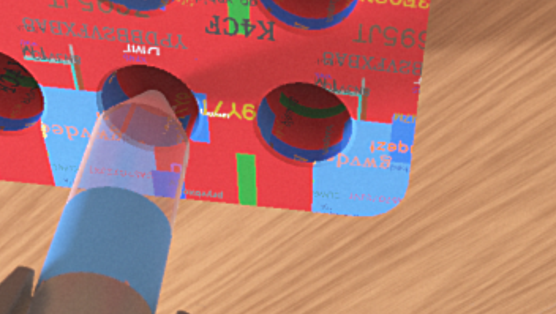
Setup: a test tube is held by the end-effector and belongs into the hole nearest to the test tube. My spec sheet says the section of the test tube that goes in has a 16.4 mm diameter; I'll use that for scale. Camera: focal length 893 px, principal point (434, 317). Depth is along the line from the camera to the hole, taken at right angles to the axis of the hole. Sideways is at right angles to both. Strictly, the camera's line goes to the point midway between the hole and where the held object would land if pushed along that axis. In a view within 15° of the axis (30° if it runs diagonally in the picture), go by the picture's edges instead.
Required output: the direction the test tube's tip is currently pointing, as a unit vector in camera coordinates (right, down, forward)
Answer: [-0.07, -0.70, 0.71]
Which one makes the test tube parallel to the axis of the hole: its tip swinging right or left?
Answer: right
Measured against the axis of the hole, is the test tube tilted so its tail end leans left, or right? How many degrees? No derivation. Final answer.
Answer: right, 3°
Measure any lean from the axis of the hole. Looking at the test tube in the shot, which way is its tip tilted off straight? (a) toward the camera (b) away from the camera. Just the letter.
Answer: b
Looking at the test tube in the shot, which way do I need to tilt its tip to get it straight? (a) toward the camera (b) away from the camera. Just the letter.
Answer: a
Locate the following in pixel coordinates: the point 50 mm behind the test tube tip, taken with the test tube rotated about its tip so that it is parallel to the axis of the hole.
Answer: (77, 290)
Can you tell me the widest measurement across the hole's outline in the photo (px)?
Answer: 104 px
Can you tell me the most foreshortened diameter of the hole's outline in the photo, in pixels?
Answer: 76 px
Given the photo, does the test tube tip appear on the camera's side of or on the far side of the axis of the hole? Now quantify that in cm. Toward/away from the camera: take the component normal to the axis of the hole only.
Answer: camera's side, 0.43 cm
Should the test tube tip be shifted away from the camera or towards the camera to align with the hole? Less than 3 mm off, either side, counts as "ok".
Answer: away
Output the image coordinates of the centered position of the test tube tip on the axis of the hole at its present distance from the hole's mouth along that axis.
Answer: (147, 116)
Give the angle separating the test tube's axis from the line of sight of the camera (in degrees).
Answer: 33°
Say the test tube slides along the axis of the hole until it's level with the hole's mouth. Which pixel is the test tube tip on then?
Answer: (157, 93)
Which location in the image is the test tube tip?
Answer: (154, 99)
